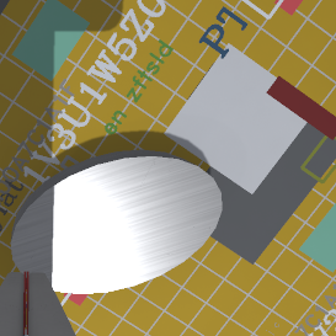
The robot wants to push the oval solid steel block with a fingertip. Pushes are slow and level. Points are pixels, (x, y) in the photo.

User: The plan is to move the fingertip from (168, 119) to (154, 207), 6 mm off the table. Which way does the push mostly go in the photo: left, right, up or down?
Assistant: down

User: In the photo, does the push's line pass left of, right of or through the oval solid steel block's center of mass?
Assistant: Right of it

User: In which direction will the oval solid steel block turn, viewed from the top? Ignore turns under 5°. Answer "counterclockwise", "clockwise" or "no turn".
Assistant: clockwise
